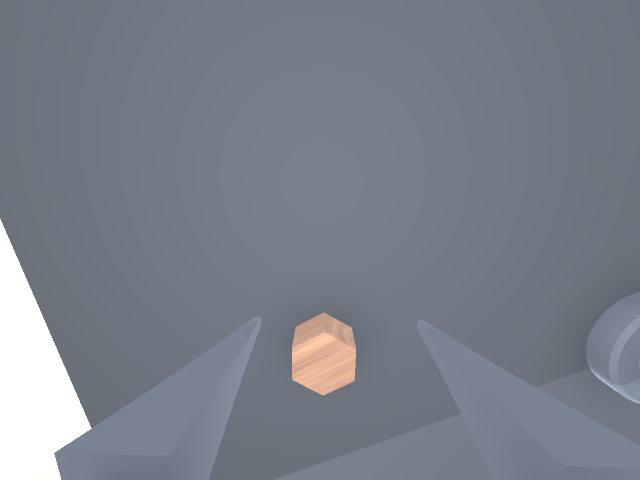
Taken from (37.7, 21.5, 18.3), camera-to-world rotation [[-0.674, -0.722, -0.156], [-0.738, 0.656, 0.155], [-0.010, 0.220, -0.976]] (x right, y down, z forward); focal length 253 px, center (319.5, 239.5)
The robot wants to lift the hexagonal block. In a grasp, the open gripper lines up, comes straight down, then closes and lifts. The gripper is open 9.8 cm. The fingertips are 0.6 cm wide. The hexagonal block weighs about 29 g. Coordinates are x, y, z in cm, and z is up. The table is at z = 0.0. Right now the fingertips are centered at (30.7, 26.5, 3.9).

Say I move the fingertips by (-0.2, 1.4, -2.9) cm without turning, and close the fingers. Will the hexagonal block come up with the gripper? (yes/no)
no

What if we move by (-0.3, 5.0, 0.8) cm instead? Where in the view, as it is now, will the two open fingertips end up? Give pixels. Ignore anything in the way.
(206, 378) and (361, 381)

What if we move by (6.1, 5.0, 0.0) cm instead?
(135, 303) and (292, 307)

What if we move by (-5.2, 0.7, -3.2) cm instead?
(311, 349) and (436, 351)

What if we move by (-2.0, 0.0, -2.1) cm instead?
(287, 323) and (423, 326)

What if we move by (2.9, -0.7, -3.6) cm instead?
(250, 263) and (382, 266)

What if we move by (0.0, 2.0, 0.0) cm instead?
(238, 339) and (391, 343)
